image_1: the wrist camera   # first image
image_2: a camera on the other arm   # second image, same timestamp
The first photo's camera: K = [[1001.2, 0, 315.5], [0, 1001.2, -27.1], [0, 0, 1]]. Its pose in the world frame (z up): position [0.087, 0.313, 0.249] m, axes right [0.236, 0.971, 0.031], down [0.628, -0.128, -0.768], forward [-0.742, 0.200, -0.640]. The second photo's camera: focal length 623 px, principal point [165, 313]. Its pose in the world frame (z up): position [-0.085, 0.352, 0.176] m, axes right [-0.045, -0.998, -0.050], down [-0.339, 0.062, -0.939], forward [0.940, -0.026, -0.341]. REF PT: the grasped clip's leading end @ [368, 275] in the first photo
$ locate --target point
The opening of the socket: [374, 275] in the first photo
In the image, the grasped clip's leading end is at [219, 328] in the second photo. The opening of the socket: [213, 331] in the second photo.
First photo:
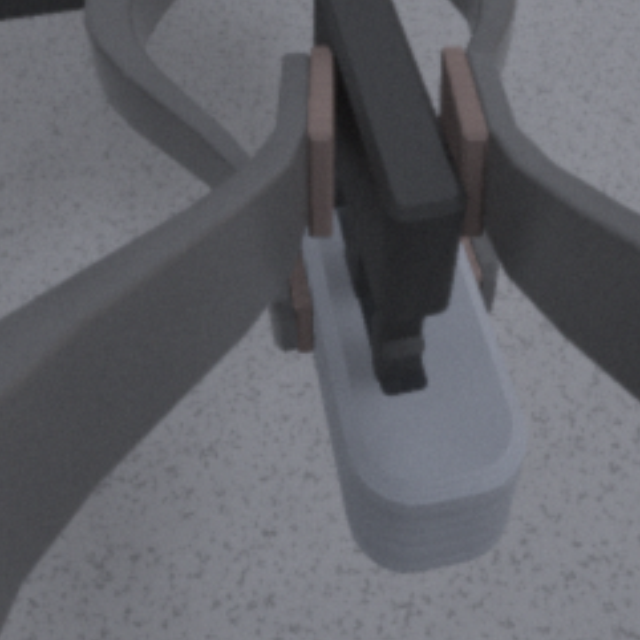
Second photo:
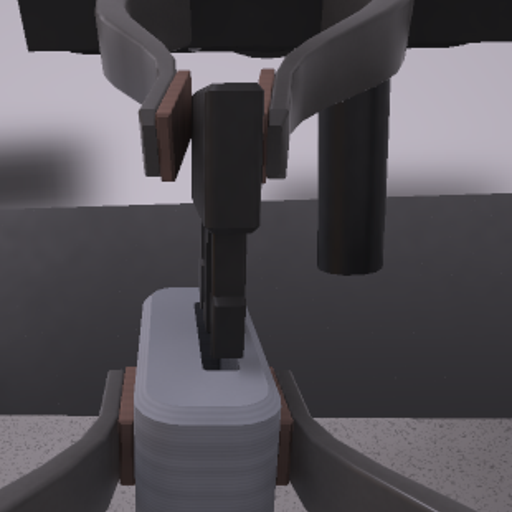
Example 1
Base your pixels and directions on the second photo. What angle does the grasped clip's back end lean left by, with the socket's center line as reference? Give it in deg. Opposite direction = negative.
1
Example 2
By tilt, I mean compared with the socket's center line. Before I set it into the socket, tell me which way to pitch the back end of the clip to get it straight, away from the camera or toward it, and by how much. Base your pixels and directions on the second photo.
Toward the camera by 2°
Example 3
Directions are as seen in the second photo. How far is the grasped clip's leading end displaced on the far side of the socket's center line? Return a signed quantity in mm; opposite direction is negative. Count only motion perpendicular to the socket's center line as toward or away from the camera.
0
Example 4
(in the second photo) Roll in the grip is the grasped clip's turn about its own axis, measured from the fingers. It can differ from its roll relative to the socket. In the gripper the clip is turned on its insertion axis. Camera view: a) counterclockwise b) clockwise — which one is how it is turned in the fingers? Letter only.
a
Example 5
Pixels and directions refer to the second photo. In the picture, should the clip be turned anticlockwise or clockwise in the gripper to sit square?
clockwise
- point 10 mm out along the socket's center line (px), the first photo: [376, 230]
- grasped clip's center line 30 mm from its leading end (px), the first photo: [378, 129]
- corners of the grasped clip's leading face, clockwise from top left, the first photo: [326, 189], [361, 183], [417, 376], [377, 384]
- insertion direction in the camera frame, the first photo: [0.02, 0.76, 0.65]
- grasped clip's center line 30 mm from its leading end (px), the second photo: [221, 153]
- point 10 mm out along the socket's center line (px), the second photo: [215, 277]
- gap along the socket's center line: 1 mm
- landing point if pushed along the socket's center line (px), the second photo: [218, 331]
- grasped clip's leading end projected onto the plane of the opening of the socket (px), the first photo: [368, 278]
